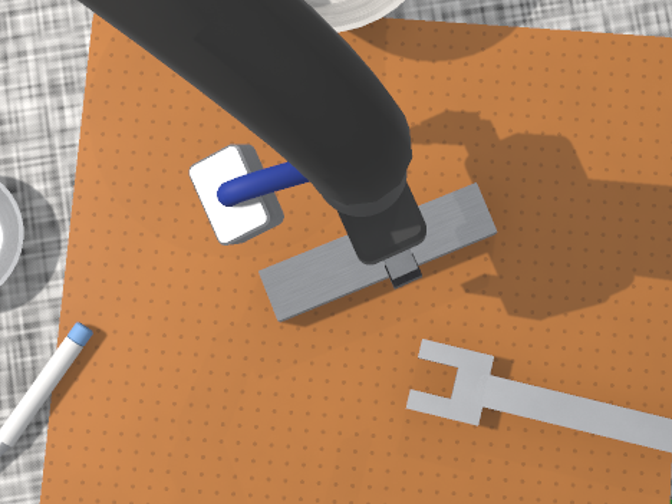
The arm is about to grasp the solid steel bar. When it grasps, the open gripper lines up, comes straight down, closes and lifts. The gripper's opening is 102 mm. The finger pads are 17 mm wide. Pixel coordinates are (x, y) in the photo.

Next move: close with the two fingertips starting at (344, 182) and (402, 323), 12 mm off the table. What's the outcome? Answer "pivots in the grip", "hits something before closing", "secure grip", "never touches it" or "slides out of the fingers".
secure grip
